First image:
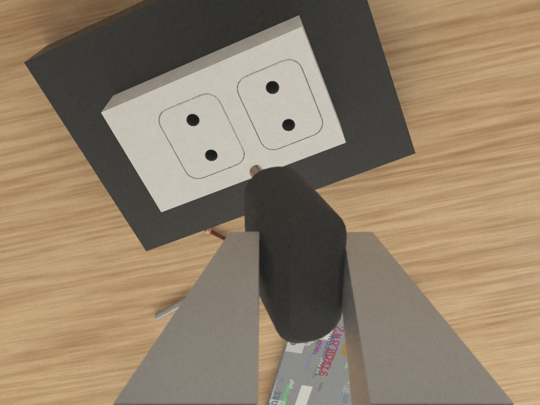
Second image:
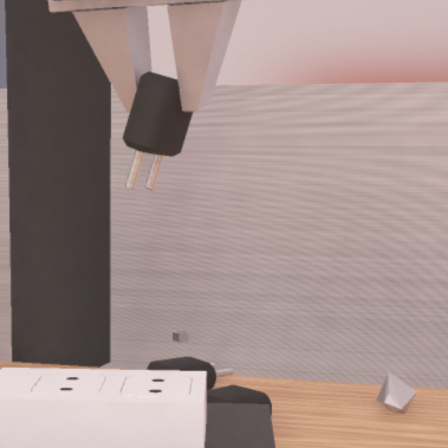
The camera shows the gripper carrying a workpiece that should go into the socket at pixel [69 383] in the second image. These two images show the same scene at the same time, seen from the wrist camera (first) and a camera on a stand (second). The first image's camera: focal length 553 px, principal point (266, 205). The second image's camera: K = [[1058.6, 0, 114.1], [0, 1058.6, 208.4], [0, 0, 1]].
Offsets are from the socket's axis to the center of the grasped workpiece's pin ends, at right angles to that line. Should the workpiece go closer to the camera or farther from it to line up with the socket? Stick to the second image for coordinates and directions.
Closer
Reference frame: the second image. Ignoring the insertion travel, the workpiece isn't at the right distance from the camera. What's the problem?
It's too far from the camera.
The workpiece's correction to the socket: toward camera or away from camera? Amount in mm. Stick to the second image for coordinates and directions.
Toward camera, 2 mm.
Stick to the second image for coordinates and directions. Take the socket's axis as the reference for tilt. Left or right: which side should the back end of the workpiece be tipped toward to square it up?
Left
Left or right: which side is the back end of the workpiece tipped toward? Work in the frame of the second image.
Right
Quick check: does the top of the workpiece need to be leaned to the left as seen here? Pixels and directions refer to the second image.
Yes.
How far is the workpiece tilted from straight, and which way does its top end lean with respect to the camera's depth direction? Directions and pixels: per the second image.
4 degrees, top end toward the camera
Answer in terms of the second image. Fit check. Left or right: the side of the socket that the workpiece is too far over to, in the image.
Right
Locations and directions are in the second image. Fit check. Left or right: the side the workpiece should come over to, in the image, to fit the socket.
Left
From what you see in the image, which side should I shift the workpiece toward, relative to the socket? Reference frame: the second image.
The left
